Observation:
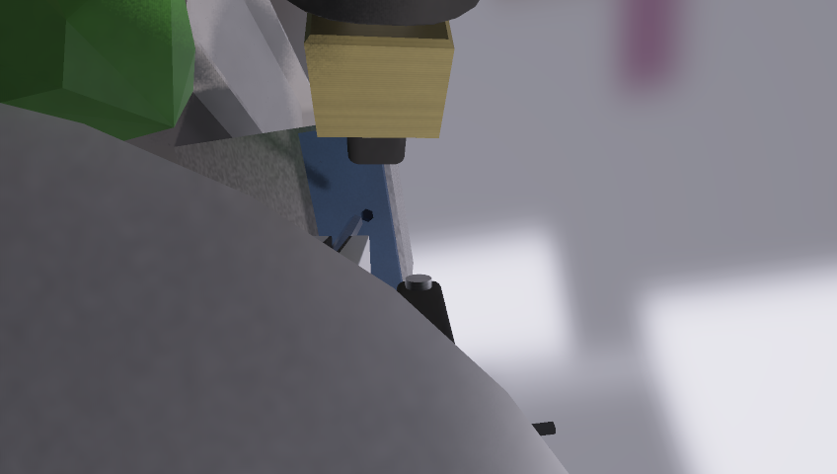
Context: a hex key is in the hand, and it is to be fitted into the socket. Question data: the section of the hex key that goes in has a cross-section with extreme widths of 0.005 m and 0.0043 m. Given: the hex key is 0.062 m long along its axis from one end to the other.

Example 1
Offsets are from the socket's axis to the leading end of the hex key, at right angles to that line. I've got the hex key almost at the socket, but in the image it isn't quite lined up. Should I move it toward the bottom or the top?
bottom

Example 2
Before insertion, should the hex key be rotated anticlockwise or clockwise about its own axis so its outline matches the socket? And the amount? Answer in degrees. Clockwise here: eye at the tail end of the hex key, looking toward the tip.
0°

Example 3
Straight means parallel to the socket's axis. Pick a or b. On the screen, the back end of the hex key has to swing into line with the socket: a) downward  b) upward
b

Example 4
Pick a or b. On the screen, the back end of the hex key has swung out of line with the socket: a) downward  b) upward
a

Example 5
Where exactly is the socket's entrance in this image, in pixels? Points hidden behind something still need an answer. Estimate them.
[367, 215]

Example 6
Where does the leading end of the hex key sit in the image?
[356, 221]

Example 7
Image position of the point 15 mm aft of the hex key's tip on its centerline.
[349, 232]

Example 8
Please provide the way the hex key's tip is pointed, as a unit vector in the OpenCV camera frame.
[0.00, -0.28, 0.96]

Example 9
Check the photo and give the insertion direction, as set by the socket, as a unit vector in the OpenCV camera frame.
[0.02, -0.22, 0.98]

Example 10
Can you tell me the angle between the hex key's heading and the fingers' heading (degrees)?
4°

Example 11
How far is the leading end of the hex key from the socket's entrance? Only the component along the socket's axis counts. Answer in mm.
Unclear from nearly end-on: roughly 6 to 25 mm. A look from the side would settle it.

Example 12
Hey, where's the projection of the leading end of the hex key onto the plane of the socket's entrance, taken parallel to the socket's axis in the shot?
[362, 213]

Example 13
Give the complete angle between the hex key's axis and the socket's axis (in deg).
4°
